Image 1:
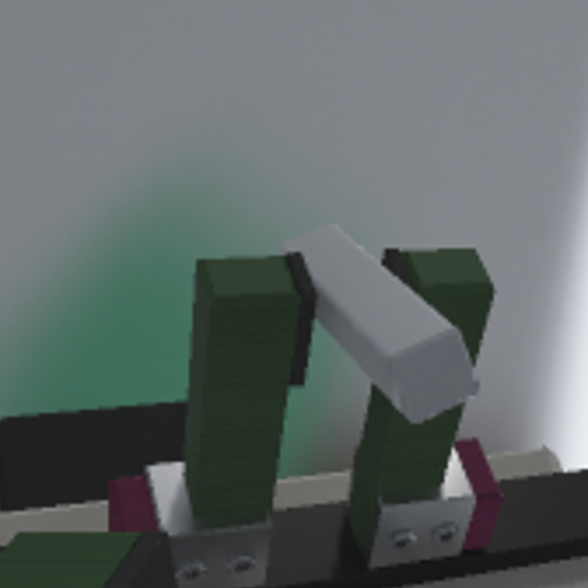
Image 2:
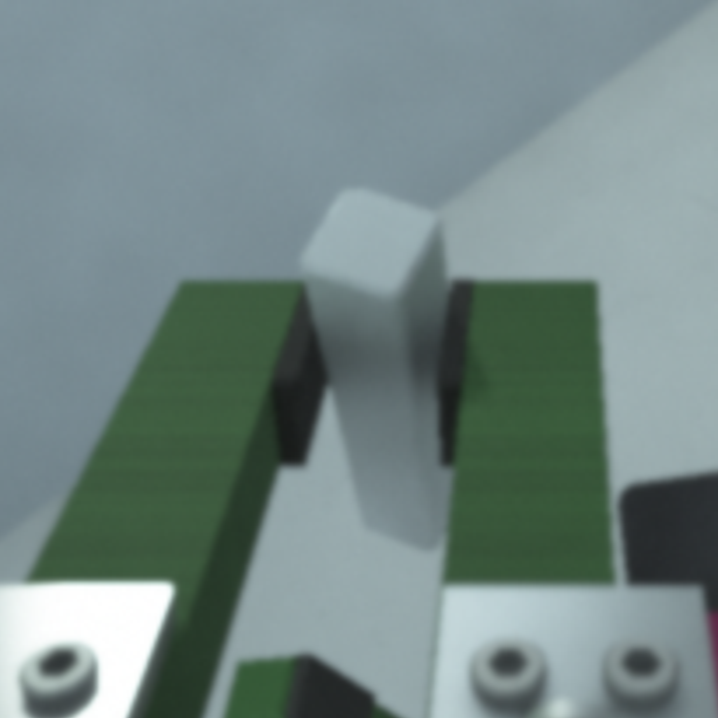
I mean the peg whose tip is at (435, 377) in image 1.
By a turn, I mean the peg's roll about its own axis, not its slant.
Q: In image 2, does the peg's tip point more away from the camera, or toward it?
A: Away

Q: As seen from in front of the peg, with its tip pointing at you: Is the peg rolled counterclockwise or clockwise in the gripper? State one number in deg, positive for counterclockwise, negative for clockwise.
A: 21.1
